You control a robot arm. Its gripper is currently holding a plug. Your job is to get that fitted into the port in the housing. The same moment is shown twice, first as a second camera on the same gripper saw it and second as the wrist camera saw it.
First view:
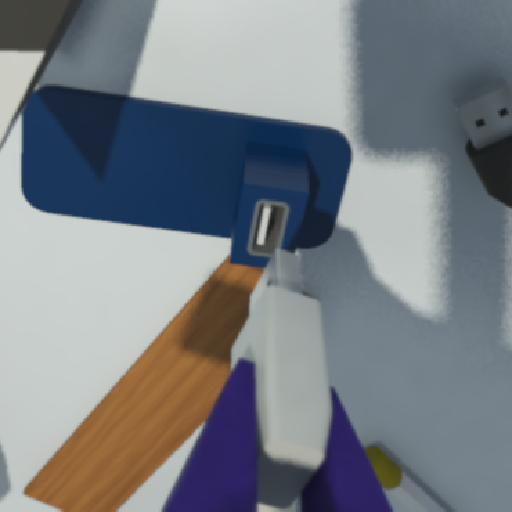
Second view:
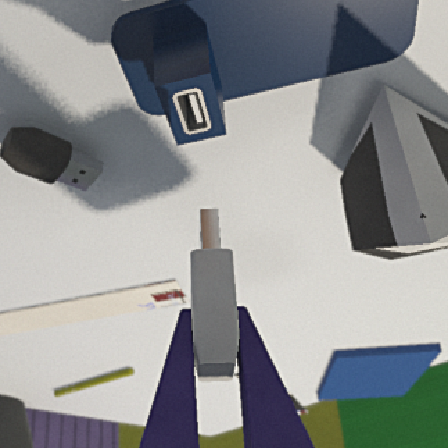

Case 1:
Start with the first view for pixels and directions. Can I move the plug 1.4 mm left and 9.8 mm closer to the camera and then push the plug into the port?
Not yet. That move goes the wrong way. Roll the plug 14° counterclockwise, as seen from its tail end. Shift the plug 1.4 mm left and 9.8 mm farther from the camera. Then guide it straight in.

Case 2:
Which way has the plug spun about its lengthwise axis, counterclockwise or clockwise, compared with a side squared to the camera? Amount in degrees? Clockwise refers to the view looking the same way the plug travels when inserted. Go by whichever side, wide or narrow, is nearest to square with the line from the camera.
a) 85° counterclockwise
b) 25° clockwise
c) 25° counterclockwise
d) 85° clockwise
b

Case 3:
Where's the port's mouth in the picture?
(267, 229)

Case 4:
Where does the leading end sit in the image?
(274, 276)

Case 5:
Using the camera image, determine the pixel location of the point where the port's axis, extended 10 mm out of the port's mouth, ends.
(267, 259)

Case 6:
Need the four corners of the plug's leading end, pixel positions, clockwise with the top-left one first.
(276, 246), (300, 255), (272, 304), (249, 297)

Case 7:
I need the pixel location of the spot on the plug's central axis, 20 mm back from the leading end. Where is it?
(276, 363)

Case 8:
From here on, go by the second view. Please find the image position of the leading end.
(208, 222)

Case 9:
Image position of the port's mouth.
(192, 112)

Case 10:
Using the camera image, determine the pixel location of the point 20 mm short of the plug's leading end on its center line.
(212, 294)

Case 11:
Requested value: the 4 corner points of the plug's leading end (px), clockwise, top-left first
(199, 208), (218, 207), (216, 234), (198, 235)

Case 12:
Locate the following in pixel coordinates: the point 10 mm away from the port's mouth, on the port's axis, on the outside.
(194, 142)

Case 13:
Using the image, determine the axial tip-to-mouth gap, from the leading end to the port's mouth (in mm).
26.9

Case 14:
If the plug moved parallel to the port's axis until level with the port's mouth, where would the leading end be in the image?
(201, 138)

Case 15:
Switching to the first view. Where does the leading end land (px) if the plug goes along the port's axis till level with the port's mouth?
(275, 190)
